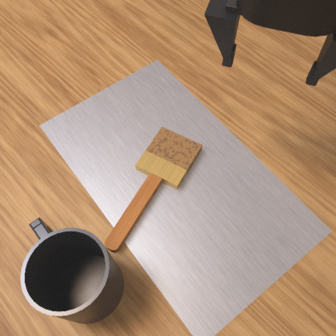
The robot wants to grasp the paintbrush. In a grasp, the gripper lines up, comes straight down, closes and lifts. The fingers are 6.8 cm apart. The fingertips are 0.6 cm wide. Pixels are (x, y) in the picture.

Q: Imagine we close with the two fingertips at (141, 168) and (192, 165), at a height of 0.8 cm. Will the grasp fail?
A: Yes
